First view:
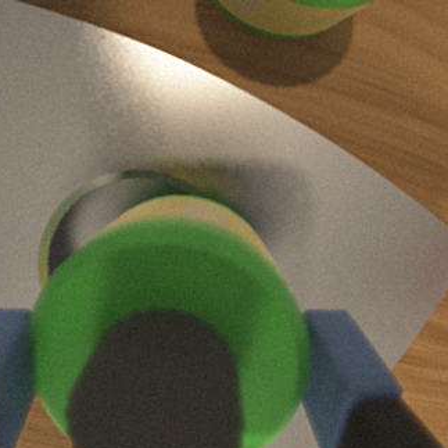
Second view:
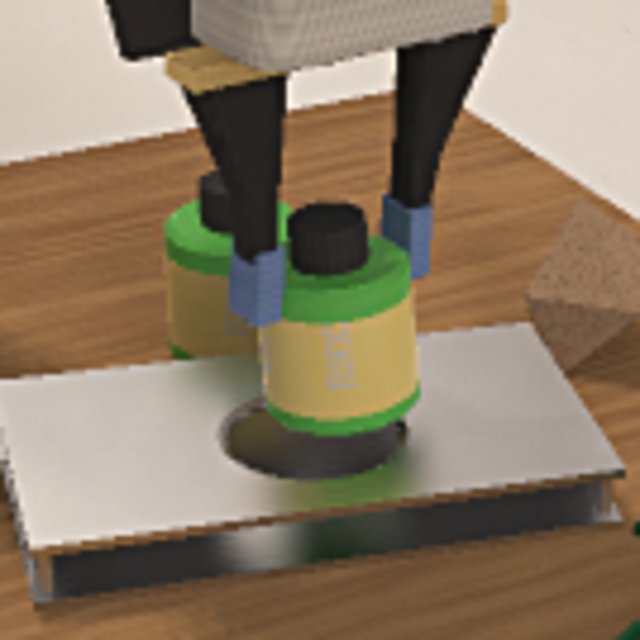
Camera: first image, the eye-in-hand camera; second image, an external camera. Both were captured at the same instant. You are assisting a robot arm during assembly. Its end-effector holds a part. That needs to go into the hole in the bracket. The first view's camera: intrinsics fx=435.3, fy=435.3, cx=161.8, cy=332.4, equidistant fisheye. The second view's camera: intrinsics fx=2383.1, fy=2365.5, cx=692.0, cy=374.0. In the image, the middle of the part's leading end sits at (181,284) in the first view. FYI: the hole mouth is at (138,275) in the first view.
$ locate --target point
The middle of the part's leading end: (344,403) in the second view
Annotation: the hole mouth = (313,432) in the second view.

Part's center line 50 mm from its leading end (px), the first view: (156,414)
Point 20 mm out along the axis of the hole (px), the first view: (127,310)
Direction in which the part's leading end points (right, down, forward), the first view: [0.10, -0.40, 0.91]
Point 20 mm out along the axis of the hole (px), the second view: (312,365)
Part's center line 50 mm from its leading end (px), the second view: (327,229)
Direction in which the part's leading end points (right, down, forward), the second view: [0.02, 0.89, 0.46]
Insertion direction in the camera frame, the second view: [-0.06, 0.88, 0.47]
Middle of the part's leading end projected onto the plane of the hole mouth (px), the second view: (344,420)
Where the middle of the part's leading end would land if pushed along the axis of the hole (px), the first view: (181,276)
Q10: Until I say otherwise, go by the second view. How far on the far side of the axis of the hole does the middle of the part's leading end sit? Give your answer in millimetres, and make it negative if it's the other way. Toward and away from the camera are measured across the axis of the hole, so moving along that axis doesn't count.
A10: 6.0
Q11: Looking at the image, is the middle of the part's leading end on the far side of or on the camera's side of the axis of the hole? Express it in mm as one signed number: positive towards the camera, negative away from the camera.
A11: -6.0
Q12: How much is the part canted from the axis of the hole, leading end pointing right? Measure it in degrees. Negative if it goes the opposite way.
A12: 4
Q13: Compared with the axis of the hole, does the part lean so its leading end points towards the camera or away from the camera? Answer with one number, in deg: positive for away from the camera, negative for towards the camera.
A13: -1
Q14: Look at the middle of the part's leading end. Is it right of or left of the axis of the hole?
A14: Right
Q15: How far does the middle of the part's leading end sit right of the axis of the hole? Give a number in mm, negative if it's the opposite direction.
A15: 8.0
